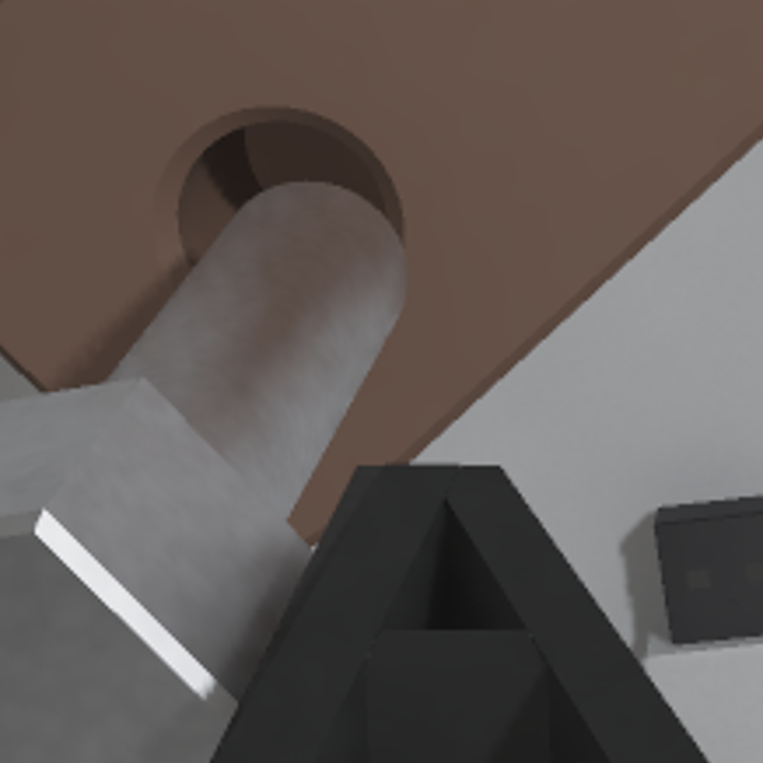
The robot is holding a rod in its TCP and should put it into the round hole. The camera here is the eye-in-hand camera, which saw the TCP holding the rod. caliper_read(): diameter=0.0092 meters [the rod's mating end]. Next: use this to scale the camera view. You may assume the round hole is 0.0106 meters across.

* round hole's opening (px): (278, 228)
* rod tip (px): (312, 272)
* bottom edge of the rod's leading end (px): (317, 362)
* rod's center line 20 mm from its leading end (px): (213, 424)
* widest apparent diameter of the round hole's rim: 214 px
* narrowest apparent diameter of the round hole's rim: 198 px
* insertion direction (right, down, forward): [0.00, -0.26, 0.97]
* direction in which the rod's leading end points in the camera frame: [0.02, -0.28, 0.96]
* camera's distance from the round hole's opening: 16.2 cm
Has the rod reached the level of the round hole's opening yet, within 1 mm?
no
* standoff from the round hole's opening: 7.0 mm
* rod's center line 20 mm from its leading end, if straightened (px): (223, 412)
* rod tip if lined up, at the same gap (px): (249, 269)
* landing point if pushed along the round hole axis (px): (338, 232)
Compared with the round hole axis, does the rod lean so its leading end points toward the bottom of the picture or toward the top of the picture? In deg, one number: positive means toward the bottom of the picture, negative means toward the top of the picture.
-1
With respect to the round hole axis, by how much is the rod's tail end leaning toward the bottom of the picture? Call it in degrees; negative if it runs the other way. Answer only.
1
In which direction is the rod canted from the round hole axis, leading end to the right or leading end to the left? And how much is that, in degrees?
1° right
